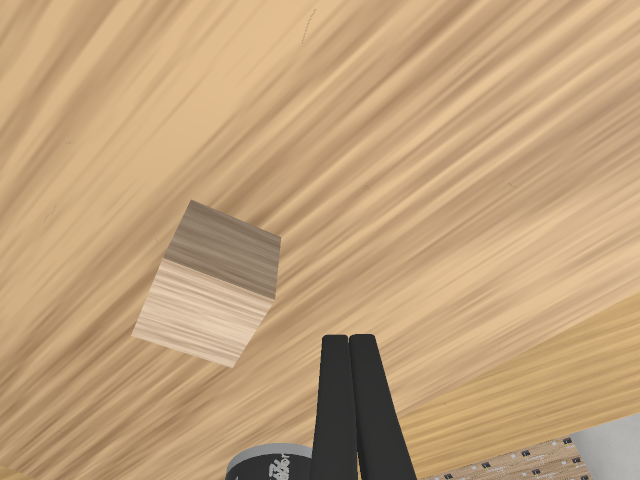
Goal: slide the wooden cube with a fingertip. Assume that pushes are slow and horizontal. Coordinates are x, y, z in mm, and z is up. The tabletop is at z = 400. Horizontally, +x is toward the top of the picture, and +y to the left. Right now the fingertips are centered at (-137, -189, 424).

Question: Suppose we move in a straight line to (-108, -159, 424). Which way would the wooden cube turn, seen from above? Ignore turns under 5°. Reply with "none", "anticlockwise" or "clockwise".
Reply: anticlockwise
